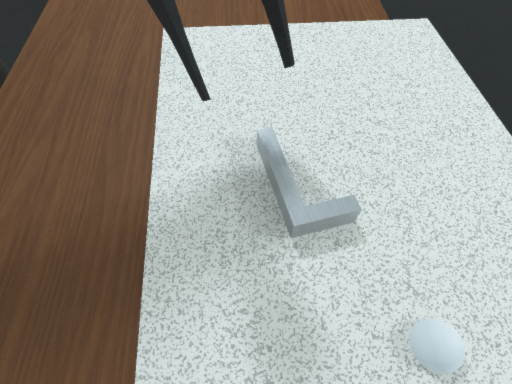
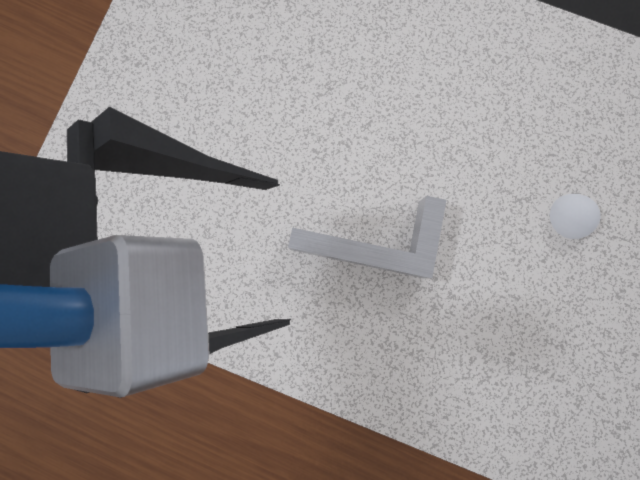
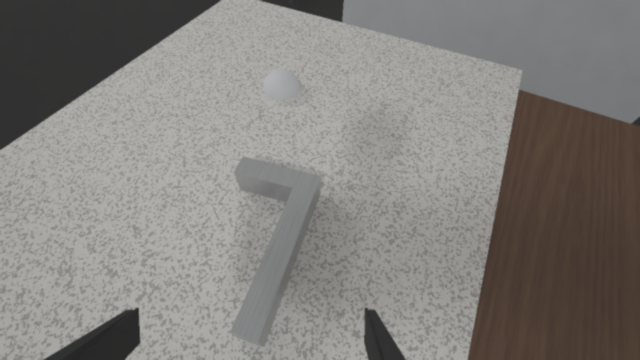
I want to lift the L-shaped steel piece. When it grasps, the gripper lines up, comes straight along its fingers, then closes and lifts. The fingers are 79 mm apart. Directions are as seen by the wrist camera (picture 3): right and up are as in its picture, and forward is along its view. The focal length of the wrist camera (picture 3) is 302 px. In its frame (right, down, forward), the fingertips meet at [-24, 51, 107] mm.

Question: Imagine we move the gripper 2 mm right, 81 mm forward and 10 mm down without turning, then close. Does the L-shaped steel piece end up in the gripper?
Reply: Yes

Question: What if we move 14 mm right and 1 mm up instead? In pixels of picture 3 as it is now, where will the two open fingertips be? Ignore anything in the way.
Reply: [178, 323] and [403, 323]
